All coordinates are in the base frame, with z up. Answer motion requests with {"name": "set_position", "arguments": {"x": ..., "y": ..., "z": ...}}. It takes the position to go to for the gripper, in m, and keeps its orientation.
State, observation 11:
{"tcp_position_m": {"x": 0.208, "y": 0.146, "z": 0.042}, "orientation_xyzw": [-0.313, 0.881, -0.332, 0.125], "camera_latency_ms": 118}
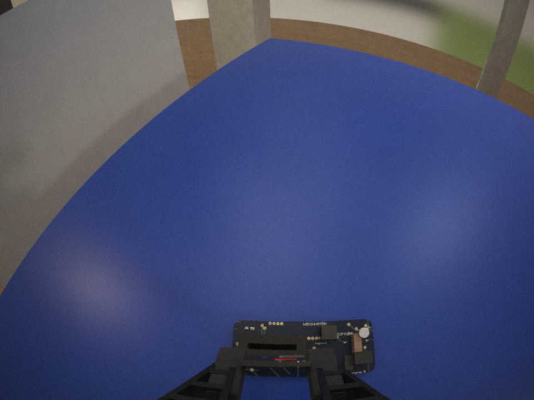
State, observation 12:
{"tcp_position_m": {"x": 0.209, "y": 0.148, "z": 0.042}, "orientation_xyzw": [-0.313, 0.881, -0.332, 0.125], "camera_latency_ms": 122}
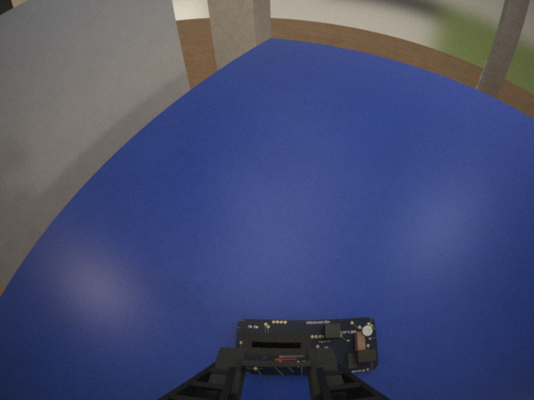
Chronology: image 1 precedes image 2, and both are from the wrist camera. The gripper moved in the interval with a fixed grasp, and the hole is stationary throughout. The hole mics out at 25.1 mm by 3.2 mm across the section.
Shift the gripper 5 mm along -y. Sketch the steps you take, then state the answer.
Now at {"x": 0.209, "y": 0.148, "z": 0.042}
Move by {"x": 0.000, "y": -0.005, "z": 0.000}
x: 0.209 + 0.000 = 0.209
y: 0.148 - 0.005 = 0.143
z: 0.042 + 0.000 = 0.042
=> {"name": "set_position", "arguments": {"x": 0.209, "y": 0.143, "z": 0.042}}
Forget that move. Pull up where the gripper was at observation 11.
{"x": 0.208, "y": 0.146, "z": 0.042}
